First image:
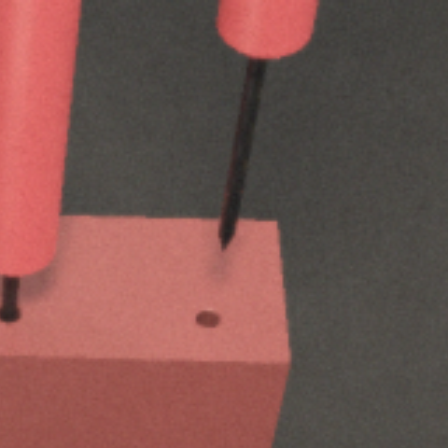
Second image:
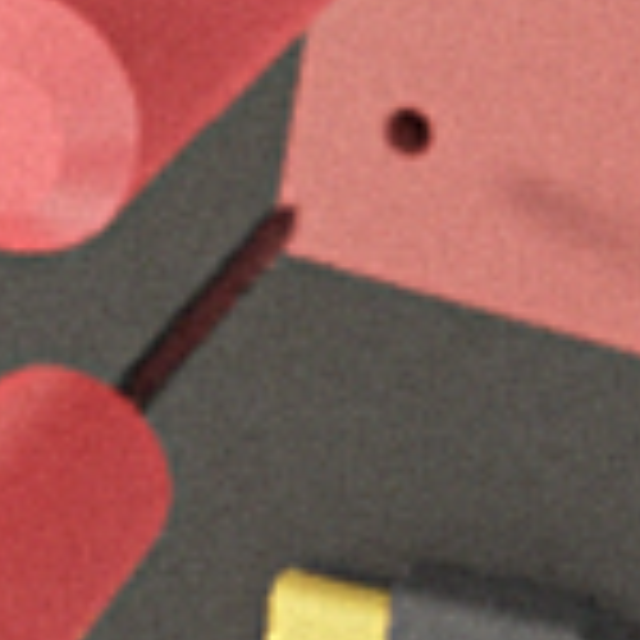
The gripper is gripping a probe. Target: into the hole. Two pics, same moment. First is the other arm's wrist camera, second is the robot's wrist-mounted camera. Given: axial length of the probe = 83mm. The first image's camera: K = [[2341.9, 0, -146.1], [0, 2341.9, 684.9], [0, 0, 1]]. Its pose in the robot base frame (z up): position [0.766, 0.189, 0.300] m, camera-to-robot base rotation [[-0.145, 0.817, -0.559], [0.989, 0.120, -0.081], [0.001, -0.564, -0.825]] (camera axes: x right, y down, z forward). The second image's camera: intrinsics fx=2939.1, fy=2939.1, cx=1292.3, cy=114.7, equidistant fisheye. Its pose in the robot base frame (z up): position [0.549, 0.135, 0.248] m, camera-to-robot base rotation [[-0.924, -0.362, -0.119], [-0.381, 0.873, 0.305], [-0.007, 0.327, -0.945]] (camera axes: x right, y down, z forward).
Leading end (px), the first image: [223, 250]
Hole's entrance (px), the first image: [208, 317]
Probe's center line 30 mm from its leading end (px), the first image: [262, 35]
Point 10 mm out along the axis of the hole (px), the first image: [219, 255]
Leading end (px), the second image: [296, 205]
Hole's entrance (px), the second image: [408, 133]
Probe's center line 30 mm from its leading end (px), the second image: [77, 458]
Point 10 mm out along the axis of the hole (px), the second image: [354, 197]
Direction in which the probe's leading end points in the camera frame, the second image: [0.01, -0.33, 0.94]
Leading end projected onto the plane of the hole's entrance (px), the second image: [371, 121]
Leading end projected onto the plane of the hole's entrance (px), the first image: [208, 332]
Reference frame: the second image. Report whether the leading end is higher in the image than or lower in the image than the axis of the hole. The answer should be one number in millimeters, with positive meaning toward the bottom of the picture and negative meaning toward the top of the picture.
-0.7
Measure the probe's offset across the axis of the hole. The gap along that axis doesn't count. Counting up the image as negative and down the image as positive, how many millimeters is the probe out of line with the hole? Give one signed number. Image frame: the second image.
-0.7 mm
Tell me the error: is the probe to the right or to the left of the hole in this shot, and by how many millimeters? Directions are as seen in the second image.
To the left, 2.1 millimeters
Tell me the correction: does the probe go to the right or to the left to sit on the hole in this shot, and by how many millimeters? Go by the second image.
To the right, 2.1 millimeters
